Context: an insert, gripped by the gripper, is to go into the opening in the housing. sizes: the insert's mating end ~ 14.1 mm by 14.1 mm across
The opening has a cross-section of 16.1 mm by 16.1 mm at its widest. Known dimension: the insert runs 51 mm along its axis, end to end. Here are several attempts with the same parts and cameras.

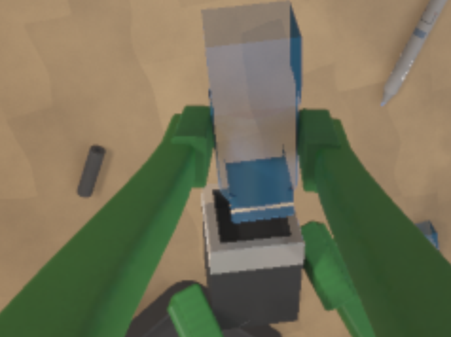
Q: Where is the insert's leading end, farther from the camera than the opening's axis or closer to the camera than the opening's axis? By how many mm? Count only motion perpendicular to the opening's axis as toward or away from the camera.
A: Closer, 1 mm
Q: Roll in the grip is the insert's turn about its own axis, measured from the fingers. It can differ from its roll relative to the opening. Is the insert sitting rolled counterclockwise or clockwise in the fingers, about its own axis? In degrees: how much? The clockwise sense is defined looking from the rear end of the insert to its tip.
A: Counterclockwise, 9 degrees
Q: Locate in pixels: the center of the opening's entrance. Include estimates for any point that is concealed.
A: [250, 211]
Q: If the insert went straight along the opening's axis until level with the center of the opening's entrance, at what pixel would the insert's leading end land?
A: [258, 214]

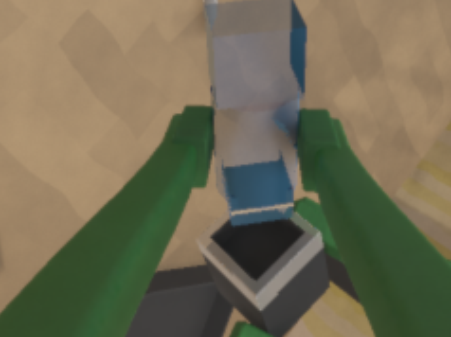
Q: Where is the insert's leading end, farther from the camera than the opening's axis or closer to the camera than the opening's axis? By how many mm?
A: Farther, 2 mm
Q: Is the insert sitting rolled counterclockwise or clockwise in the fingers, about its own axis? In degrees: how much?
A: Counterclockwise, 12 degrees
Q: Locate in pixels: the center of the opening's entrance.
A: [256, 234]
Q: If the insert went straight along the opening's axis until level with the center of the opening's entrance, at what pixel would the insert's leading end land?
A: [263, 226]

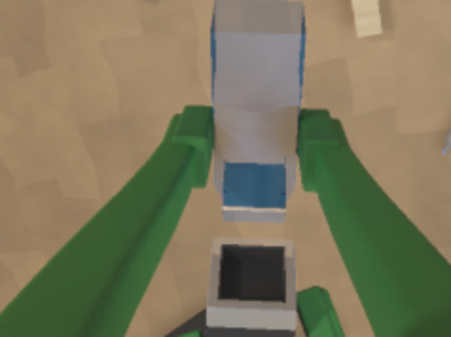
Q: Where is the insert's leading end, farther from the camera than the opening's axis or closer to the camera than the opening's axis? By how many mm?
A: 0 mm
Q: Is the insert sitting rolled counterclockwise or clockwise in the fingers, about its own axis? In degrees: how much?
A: 0 degrees
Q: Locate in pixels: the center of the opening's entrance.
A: [252, 271]
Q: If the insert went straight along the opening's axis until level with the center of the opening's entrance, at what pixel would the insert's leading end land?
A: [252, 271]

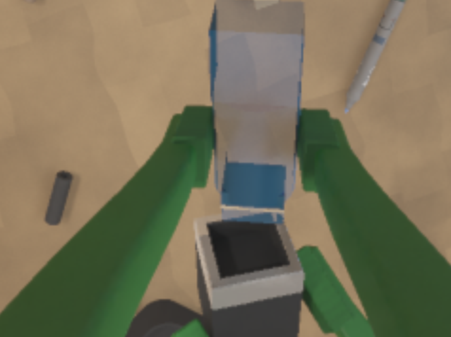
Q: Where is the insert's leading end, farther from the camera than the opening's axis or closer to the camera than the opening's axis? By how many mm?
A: Farther, 2 mm
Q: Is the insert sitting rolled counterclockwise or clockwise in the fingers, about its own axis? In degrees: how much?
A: Clockwise, 3 degrees
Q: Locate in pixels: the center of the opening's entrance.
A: [246, 243]
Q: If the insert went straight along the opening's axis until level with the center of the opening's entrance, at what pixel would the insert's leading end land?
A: [253, 237]
